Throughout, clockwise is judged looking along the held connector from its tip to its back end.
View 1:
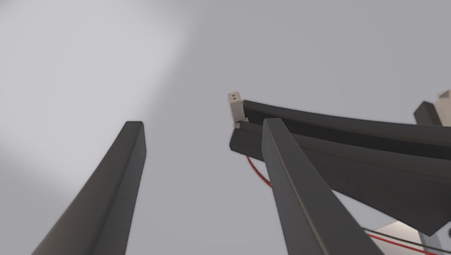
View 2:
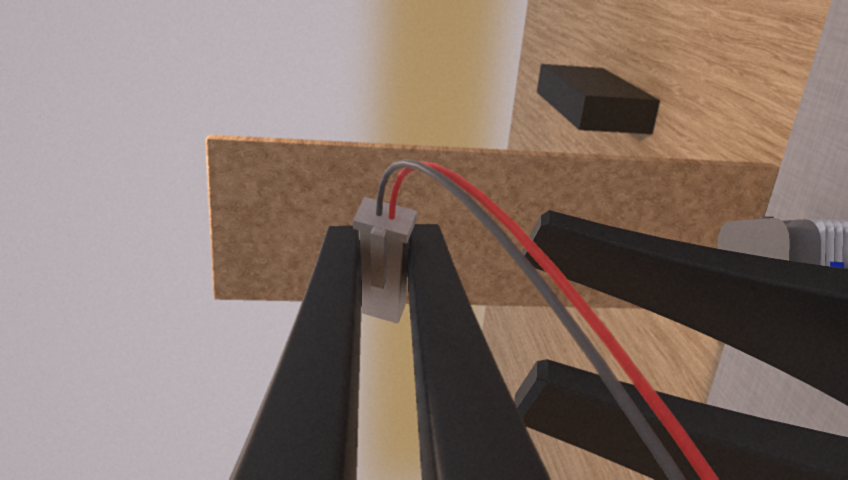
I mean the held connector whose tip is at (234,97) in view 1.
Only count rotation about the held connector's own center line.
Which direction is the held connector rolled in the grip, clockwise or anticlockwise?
anticlockwise
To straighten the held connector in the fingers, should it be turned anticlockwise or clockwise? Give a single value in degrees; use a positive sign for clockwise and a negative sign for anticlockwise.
+20
